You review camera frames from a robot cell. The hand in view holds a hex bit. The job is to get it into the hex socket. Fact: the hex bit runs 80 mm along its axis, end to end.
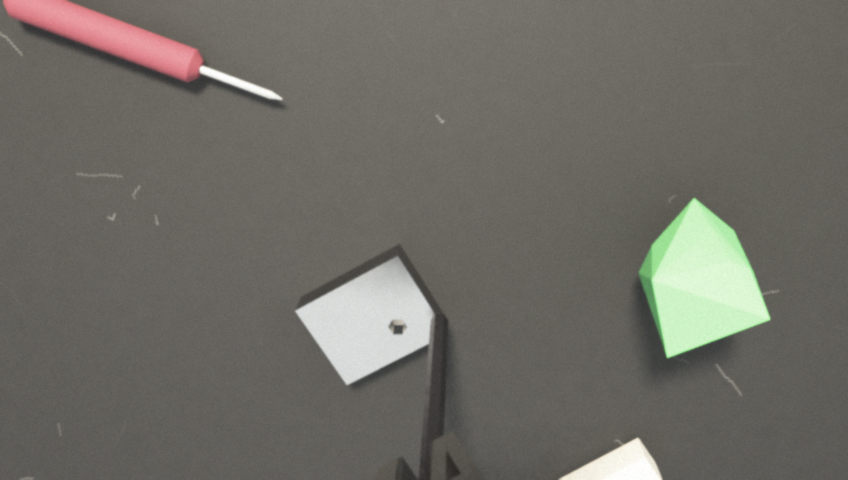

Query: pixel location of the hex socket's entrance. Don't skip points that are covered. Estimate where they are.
[397, 326]

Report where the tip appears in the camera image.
[439, 319]

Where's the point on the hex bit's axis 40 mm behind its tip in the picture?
[433, 425]

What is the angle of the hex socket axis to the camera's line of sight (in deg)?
27°

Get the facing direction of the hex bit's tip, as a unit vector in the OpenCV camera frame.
[0.05, -0.44, 0.90]

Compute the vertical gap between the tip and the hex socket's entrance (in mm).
1.5 mm

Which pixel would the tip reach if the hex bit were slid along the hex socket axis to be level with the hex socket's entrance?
[439, 316]

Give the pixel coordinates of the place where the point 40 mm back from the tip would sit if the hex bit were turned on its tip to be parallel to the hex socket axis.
[437, 409]

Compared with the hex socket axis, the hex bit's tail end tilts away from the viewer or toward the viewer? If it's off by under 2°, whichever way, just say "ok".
away

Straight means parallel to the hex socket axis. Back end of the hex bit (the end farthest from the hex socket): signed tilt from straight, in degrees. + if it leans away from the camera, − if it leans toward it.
6°

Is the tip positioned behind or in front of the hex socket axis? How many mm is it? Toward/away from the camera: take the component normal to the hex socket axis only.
in front, 3.6 mm

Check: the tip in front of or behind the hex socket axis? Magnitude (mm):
in front, 3.6 mm

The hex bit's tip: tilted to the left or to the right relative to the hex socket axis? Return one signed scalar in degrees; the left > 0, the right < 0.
-1

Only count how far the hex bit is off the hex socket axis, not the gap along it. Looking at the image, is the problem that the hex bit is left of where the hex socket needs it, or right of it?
It's right of it.

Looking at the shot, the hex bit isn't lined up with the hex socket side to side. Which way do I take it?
Left

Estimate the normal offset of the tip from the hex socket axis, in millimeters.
10.7 mm
